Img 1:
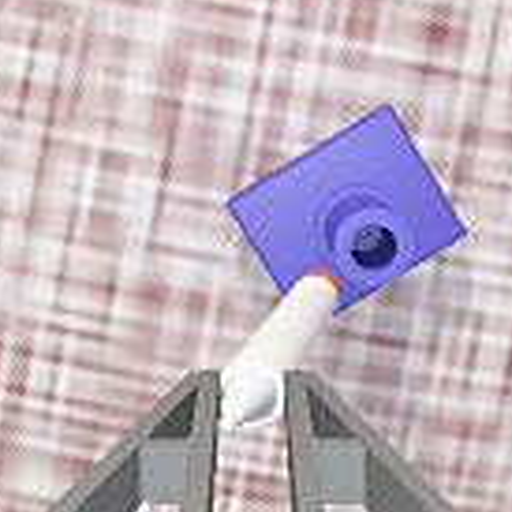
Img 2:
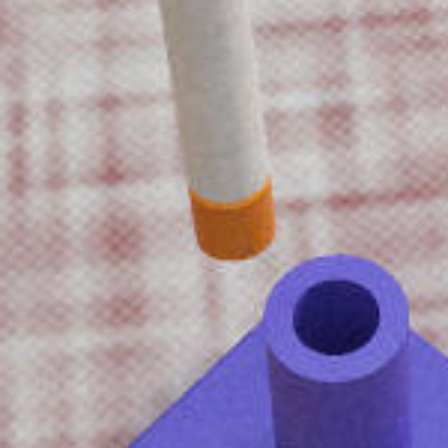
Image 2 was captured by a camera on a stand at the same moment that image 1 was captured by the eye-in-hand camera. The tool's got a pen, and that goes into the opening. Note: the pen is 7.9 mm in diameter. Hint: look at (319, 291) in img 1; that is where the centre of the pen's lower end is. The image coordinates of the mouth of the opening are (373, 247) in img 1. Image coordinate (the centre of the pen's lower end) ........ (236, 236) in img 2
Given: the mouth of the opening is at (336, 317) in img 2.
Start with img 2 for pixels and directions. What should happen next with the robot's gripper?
Tilt the pen's rear end 8° nearer to the camera, pivoting on its leading end. Move the pen 0.90 cm to the right and 0.82 cm nearer to the camera. Then push it straight in.
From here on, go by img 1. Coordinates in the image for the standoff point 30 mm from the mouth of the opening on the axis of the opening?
(390, 270)
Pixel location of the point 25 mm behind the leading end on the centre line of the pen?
(304, 314)
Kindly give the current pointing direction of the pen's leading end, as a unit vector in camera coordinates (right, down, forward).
[0.13, 0.08, 0.99]
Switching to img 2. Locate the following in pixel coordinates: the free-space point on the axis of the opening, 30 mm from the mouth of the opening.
(325, 147)
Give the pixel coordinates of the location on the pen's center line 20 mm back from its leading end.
(217, 98)
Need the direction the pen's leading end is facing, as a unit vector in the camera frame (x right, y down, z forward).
[-0.01, 0.72, 0.69]
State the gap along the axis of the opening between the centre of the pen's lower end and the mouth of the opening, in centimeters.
0.34
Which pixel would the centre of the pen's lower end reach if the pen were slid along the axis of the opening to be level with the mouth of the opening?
(238, 254)
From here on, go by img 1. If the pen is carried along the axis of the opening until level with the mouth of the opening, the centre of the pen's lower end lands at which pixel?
(318, 288)
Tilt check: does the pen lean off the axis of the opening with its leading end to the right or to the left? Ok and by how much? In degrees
9° right
